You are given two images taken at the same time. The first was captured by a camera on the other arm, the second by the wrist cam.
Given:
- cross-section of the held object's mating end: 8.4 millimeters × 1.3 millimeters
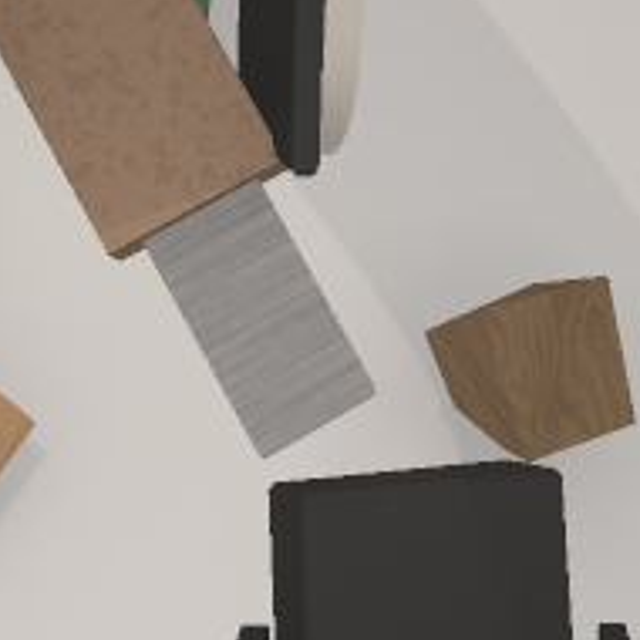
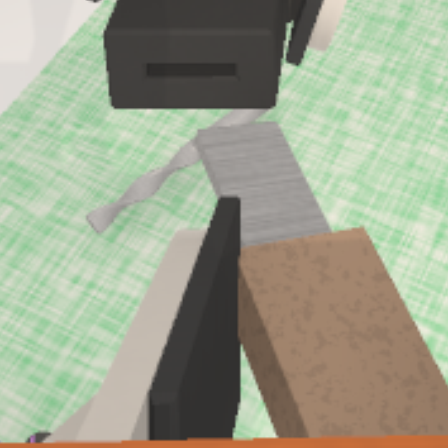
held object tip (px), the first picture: [321, 426]
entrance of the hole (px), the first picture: [413, 475]
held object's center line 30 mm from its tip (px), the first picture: [99, 26]
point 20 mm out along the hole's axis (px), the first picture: [396, 154]
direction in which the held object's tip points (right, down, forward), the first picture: [0.50, 0.86, -0.10]
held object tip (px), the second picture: [235, 129]
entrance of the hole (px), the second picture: [190, 72]
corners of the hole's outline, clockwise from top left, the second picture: [145, 65], [234, 65], [235, 78], [146, 78]
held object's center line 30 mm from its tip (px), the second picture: [358, 398]
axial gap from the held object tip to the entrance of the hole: 3.2 mm
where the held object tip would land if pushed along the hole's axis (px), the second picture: [239, 109]
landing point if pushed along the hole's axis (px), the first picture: [323, 477]
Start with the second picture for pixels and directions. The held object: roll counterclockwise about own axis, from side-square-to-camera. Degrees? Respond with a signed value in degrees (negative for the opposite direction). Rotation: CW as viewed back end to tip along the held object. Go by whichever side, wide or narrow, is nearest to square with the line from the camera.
-30
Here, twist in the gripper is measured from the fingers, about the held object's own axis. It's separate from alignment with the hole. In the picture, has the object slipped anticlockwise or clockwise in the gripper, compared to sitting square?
clockwise
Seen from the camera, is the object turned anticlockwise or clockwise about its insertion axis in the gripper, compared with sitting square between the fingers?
Clockwise
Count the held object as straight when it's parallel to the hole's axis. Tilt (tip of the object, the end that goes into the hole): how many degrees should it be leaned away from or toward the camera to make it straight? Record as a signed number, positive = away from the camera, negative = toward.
4°
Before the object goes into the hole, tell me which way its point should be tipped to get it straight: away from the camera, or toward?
Away
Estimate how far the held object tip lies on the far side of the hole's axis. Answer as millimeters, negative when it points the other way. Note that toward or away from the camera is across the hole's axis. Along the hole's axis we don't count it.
3.4
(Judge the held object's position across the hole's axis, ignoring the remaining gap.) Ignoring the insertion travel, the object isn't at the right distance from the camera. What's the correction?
Bring it closer to the camera.
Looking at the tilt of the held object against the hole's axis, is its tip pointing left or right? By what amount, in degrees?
left, 26°
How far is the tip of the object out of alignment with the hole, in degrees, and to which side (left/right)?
26 degrees, left
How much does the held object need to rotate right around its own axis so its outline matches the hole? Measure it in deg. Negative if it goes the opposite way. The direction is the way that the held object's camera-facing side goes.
-15
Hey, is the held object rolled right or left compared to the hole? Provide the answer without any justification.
right
